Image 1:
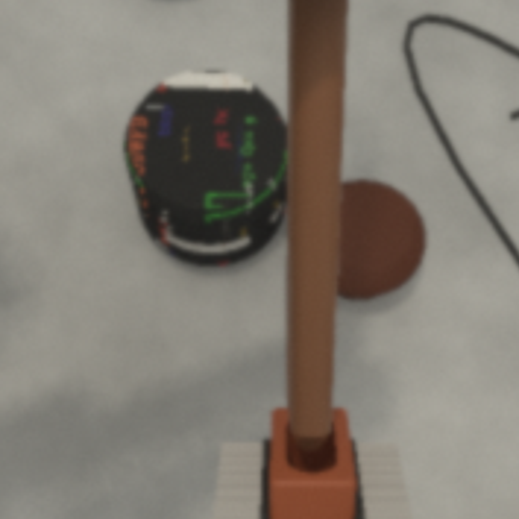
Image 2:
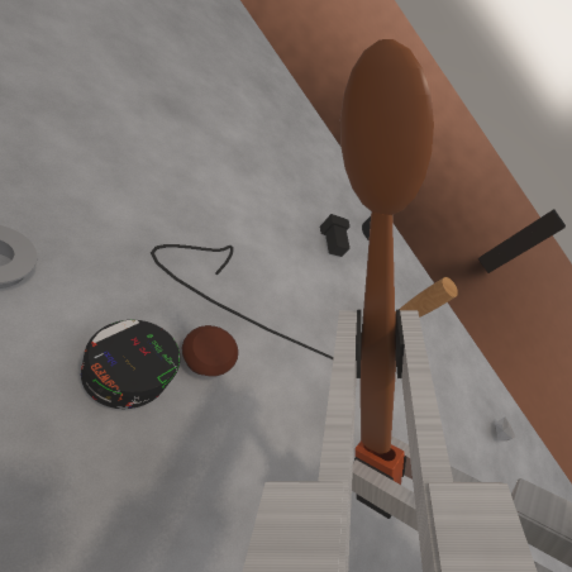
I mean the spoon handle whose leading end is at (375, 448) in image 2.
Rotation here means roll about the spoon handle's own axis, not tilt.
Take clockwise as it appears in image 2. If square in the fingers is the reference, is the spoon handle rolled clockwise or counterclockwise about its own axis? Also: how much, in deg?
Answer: Clockwise, 28.4°

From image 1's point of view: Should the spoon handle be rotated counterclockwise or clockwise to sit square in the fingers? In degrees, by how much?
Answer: Counterclockwise, 28.4°

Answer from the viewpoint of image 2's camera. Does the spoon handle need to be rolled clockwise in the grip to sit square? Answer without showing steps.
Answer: No
